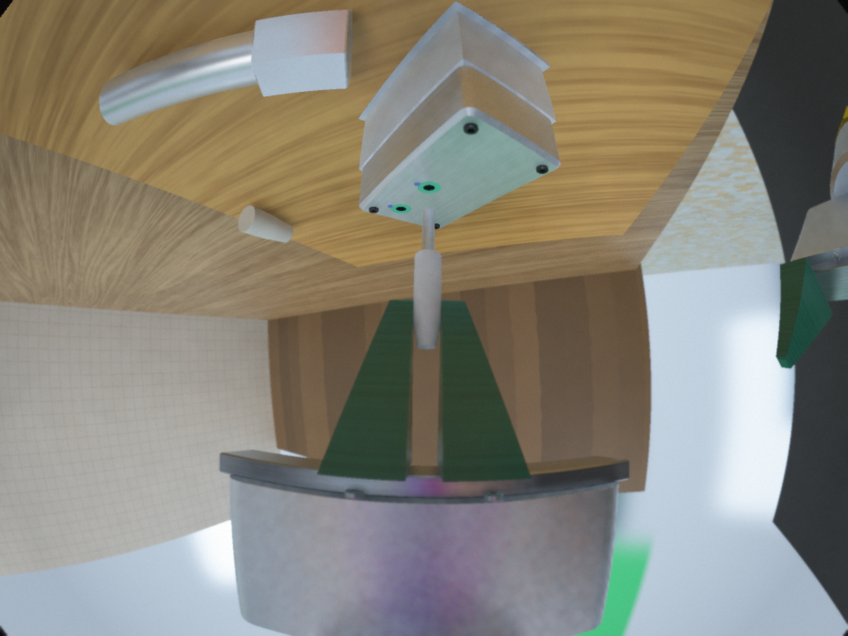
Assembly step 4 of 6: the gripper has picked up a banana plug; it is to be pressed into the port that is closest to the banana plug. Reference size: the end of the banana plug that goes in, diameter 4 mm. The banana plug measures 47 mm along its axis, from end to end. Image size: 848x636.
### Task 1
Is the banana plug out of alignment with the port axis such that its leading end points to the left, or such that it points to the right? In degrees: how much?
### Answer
0°
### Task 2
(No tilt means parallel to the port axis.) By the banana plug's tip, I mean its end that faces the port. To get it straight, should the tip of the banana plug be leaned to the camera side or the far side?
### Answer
Lean it 11° to the camera side.
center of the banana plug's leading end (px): [428, 210]
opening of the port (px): [429, 187]
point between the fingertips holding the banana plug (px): [427, 303]
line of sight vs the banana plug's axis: 53°
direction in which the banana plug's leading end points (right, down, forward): [0.02, -0.95, 0.31]
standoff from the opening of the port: 9.3 mm
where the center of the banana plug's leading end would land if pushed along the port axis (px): [428, 187]
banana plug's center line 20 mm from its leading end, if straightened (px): [428, 266]
